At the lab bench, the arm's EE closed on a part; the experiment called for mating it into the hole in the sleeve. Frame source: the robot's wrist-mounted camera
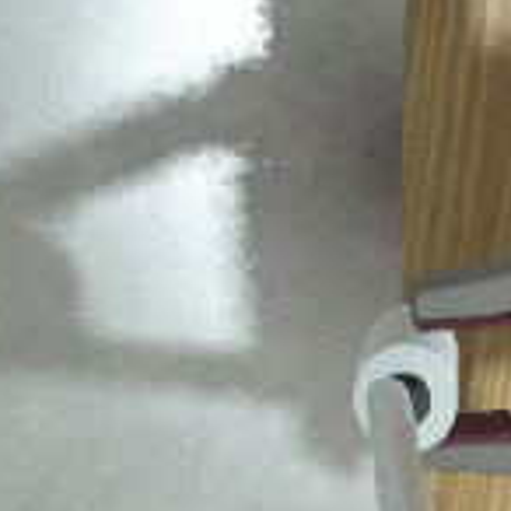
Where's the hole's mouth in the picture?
(404, 401)
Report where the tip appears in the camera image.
(387, 400)
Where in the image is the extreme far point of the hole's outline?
(399, 428)
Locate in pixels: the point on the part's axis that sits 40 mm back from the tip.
(402, 493)
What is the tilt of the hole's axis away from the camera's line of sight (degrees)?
15.9°
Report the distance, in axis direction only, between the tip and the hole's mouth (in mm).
7.8 mm
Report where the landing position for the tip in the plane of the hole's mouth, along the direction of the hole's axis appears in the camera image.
(390, 389)
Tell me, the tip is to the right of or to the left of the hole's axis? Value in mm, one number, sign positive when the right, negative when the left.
-3.4
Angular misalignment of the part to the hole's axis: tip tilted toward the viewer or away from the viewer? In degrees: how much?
Toward, 4.8°
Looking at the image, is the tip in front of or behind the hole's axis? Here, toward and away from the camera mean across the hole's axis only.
In front
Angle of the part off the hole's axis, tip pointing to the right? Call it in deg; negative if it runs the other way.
-7.6
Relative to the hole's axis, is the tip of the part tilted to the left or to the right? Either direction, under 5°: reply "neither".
Left
